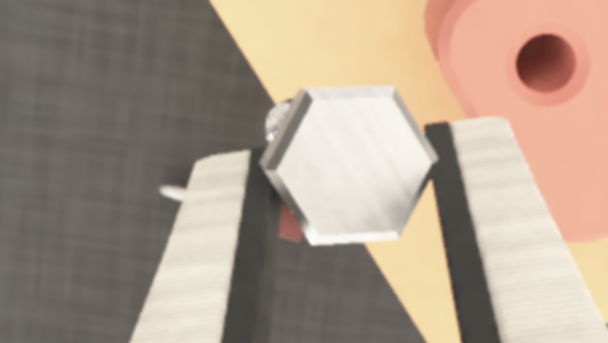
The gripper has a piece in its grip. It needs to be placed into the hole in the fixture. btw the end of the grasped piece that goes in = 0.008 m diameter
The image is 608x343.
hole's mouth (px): (548, 65)
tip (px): (297, 128)
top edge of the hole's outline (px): (549, 35)
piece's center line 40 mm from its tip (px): (346, 160)
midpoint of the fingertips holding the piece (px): (352, 152)
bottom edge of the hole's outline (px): (546, 95)
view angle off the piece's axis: 7.2°
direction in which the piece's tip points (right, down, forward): [-0.17, -0.07, 0.98]

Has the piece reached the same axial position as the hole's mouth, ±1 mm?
no
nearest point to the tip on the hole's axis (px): (570, 87)
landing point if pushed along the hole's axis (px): (302, 102)

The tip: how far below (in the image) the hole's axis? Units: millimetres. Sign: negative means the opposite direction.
5.1

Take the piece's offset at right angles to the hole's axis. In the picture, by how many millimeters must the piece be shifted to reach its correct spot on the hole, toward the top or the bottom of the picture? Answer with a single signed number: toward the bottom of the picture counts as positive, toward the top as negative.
-5.1 mm

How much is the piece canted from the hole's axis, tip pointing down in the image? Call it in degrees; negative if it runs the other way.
10.1

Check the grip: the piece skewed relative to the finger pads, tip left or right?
left
